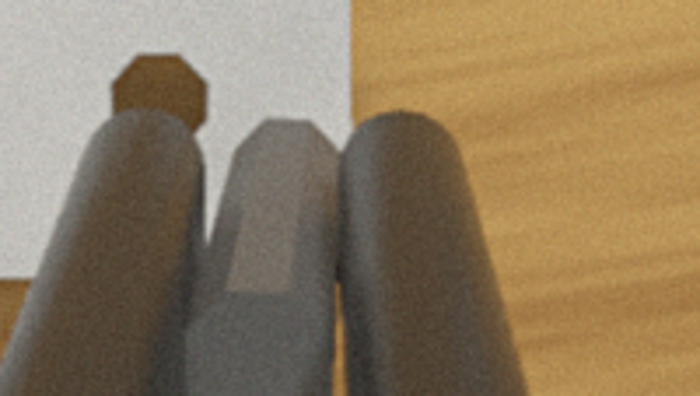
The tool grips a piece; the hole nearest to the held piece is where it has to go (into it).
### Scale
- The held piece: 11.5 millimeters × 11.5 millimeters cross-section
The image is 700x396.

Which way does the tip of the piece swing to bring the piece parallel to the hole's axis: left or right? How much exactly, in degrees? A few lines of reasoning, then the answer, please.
Tip at (287, 173)
30 mm back along its center line: (270, 282)
If it were straight, that would be at (284, 307)
The difference has a component of 17.3 px left
At about 11.6 px/mm, that's 17.3 / 11.6 = 1.5 mm
Its back end leans asin(1.5 / 30) = 3° that way, so its tip points right
Final answer: 3° left
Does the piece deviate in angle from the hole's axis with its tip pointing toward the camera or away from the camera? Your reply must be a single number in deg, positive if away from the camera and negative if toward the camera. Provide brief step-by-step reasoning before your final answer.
If it were straight, the piece would be seen about 21° from end-on
It's seen about 17° from end-on
Its back end leans 21 - 17 = 4° toward the camera, so its tip points away from the camera
Final answer: 4
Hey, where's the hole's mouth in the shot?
(158, 104)
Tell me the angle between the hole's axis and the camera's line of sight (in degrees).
19
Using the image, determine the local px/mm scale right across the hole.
8.4
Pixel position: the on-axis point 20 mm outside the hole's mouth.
(141, 167)
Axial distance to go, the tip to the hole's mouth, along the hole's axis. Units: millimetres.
20.8 mm
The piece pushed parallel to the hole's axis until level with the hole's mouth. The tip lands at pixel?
(289, 106)
